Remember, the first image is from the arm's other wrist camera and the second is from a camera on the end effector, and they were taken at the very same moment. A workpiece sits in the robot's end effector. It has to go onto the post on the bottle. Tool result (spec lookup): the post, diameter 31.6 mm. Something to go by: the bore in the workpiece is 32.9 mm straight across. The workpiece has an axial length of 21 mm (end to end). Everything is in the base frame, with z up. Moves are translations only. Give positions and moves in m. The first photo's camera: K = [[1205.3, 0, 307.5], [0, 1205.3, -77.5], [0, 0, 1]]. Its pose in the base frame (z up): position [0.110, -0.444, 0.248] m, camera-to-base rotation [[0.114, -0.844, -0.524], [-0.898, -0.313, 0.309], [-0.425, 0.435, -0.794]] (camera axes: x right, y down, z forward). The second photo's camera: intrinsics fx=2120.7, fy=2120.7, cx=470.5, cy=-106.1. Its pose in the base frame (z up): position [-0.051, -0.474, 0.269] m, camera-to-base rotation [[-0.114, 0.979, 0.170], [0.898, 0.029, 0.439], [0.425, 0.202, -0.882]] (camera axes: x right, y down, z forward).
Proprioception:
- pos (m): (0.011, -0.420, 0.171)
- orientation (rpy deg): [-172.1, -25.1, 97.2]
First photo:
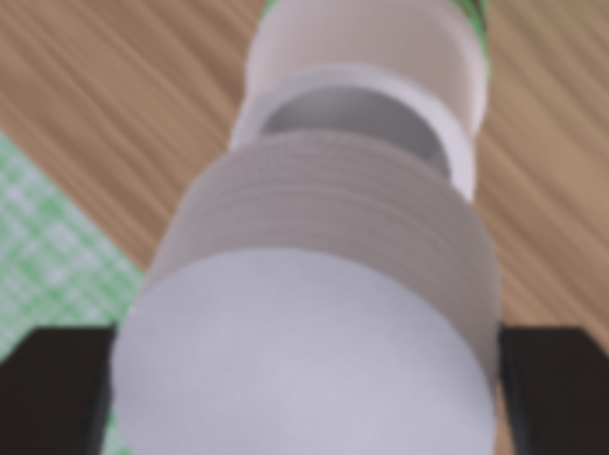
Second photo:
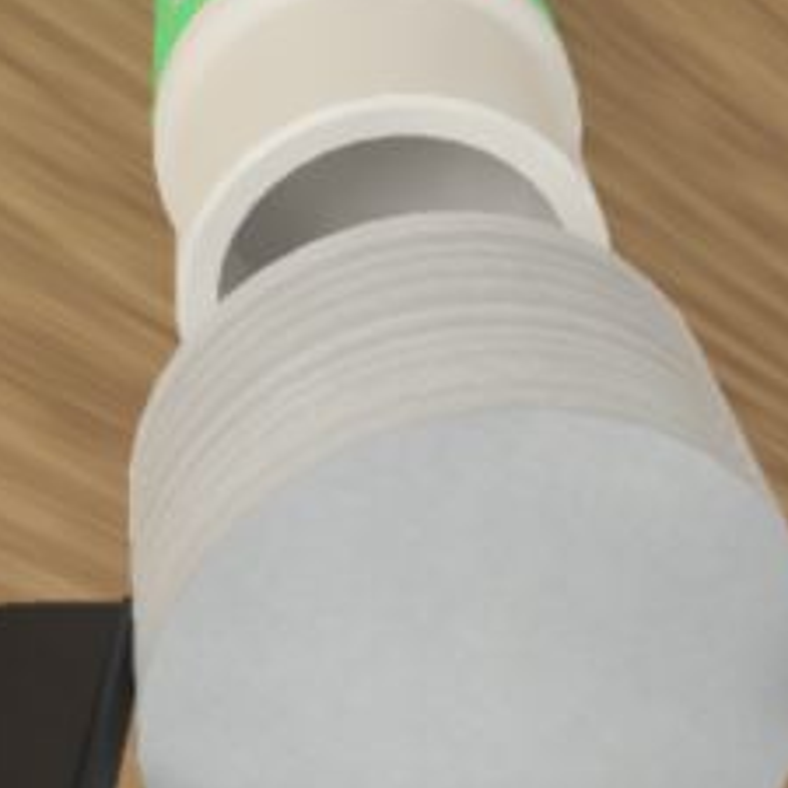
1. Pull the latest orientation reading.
[-172.1, -25.1, 97.2]
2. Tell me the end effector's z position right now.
0.171 m
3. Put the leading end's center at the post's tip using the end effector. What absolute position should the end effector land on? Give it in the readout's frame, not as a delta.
(0.007, -0.414, 0.152)
